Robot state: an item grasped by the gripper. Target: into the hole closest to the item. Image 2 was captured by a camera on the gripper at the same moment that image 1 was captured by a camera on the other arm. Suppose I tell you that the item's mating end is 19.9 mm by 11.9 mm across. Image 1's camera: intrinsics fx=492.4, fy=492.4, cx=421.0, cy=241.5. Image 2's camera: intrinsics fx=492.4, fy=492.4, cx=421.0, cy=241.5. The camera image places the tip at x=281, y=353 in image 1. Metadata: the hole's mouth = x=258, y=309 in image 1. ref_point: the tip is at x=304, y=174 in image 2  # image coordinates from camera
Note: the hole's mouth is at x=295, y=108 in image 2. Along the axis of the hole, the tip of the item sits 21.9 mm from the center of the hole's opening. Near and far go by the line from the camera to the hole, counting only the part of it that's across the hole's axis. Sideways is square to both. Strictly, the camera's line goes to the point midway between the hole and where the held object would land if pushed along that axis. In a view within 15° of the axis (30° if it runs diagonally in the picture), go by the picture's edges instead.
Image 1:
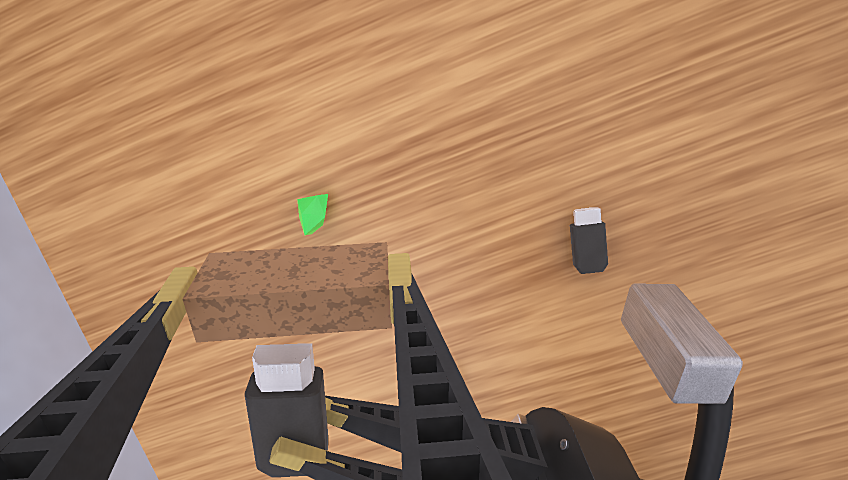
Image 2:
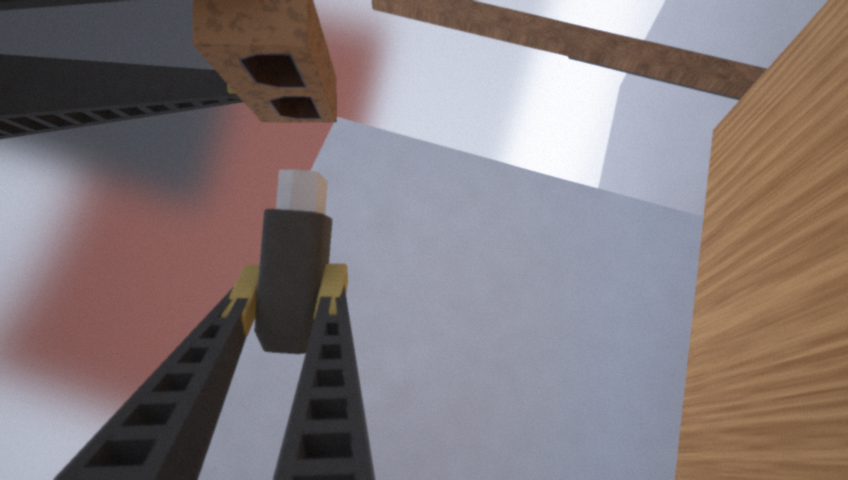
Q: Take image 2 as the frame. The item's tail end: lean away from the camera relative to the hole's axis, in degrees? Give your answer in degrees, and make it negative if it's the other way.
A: +4
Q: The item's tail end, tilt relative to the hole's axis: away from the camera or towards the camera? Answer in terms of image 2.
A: Away
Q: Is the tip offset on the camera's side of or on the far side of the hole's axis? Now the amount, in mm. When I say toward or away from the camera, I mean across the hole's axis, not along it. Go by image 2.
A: Camera's side, 4.1 mm
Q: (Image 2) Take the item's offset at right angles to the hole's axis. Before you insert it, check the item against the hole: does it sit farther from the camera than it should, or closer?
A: Closer
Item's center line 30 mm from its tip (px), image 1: x=289, y=419
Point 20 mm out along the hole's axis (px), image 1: x=268, y=356
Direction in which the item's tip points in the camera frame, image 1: [0.01, -0.92, -0.40]
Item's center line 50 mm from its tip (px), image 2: x=290, y=338
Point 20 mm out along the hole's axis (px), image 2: x=295, y=171
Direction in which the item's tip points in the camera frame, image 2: [0.08, -1.00, 0.02]
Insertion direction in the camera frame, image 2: [-0.02, -1.00, 0.06]
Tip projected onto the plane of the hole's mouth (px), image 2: x=303, y=104
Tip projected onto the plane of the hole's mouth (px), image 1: x=271, y=303
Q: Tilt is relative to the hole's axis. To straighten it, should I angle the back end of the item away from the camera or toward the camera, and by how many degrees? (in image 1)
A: Away from the camera, 4 degrees
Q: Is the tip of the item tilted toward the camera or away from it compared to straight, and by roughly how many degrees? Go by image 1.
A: Away from the camera, 4°
